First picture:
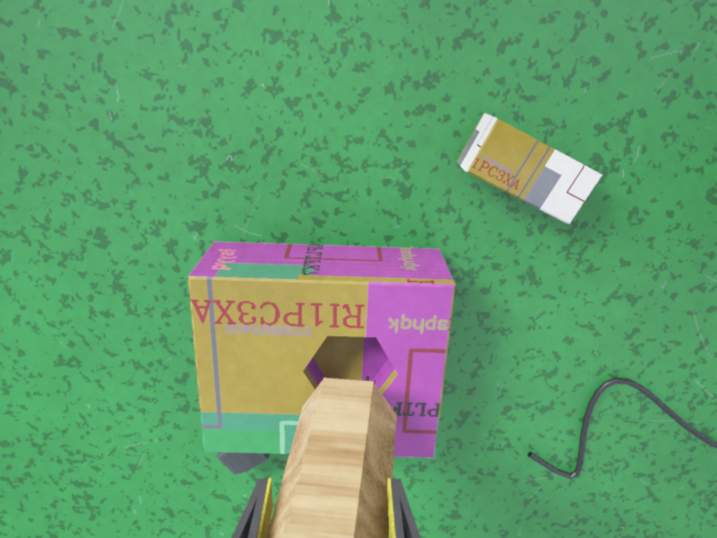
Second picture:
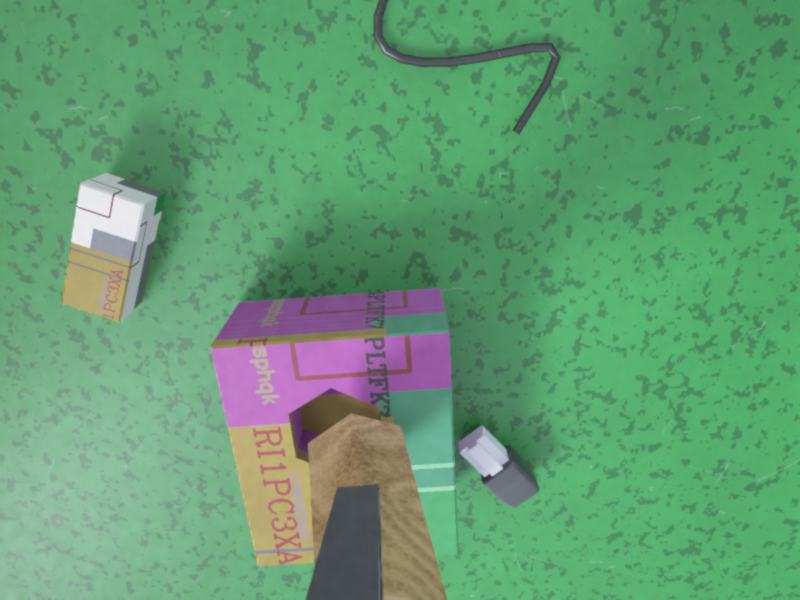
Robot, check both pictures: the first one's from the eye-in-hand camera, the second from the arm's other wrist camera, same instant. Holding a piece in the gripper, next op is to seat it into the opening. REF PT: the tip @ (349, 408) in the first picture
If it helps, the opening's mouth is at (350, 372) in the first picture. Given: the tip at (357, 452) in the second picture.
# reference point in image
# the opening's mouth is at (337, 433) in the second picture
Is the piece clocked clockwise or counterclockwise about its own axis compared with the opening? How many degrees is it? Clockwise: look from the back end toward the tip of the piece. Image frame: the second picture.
Counterclockwise, 2°

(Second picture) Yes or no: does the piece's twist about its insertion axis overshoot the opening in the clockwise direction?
No

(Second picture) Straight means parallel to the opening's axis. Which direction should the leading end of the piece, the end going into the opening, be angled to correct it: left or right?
right

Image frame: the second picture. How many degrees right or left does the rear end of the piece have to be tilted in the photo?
10° left.

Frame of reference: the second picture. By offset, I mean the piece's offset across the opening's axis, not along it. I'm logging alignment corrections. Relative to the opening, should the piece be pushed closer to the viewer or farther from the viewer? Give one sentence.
It should be pushed farther from the viewer.

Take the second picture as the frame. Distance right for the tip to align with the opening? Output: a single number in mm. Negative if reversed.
-6.9

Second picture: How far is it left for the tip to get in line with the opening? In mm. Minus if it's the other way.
6.9

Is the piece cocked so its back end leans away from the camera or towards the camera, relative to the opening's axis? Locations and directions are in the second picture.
Away

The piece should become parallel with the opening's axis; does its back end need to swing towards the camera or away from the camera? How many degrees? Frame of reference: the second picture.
Towards, 5°

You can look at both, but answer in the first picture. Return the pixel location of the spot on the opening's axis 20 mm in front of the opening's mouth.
(350, 408)

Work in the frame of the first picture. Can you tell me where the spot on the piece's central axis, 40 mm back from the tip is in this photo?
(330, 517)

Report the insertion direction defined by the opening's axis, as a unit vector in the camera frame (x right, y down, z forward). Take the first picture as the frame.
[0.00, -0.38, 0.93]

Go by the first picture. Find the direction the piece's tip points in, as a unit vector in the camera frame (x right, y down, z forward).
[0.12, -0.51, 0.85]

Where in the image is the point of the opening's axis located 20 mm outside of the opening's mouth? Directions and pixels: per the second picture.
(330, 474)

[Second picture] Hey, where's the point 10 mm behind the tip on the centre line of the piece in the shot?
(361, 476)

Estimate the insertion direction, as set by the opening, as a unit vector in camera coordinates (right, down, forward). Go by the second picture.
[0.00, -0.38, 0.93]

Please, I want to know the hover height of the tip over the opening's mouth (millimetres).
10.4 mm

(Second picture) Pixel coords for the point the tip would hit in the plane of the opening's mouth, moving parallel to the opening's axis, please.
(359, 431)

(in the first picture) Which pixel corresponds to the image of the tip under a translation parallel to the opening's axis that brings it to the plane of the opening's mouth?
(349, 390)
